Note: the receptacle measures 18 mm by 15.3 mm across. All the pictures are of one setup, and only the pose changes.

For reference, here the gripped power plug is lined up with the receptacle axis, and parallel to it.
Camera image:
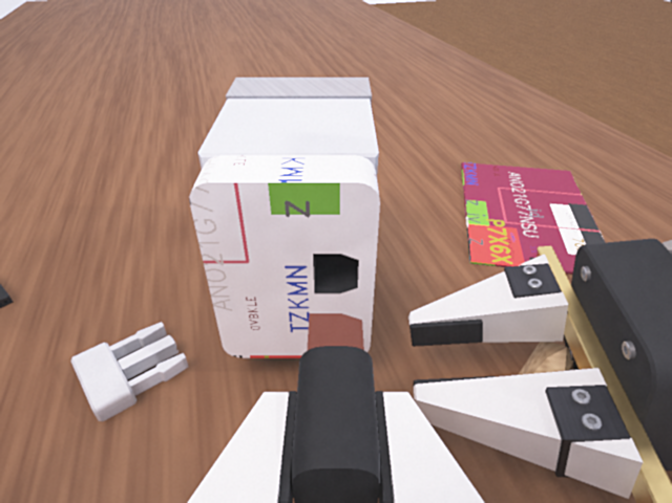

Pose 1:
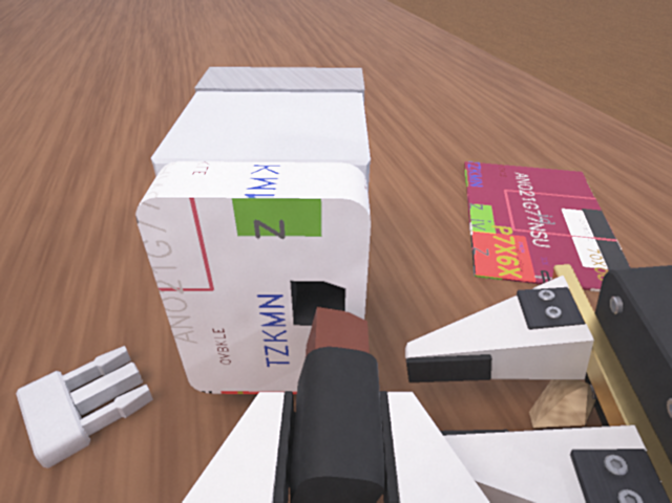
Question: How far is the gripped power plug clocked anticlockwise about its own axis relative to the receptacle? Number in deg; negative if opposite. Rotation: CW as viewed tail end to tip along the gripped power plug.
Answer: -12
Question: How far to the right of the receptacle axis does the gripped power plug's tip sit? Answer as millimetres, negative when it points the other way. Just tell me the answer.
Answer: 5.4
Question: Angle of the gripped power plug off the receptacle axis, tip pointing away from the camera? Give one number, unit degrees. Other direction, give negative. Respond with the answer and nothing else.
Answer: -3
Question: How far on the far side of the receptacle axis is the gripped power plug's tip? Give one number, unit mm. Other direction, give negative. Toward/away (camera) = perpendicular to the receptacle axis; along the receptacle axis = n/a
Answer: 7.7
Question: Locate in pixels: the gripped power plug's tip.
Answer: (336, 330)

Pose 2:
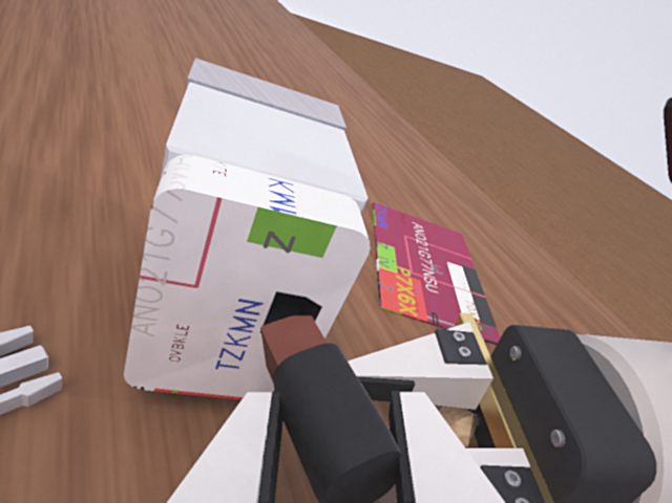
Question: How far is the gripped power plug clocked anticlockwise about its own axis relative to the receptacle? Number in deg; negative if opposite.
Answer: 21
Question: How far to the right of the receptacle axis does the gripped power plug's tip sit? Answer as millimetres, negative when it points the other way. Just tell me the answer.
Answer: -1.7
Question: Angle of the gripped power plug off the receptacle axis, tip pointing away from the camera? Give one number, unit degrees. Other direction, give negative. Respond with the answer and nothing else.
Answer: -1
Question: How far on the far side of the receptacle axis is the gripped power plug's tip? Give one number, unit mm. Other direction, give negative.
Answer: -0.4
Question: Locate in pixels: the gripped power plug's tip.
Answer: (287, 338)

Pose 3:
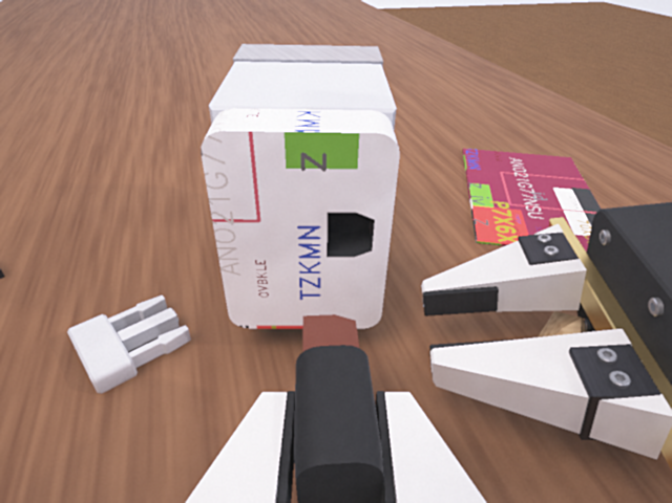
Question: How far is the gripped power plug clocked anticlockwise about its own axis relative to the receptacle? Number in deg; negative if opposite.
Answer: 1
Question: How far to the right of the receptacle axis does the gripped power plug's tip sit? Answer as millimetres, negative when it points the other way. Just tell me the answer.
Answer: -7.4
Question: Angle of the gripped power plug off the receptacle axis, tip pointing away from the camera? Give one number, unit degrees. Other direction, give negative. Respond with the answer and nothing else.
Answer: 2
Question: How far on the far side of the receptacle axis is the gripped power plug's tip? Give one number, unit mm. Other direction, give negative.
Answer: 14.6
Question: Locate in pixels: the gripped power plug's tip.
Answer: (329, 336)
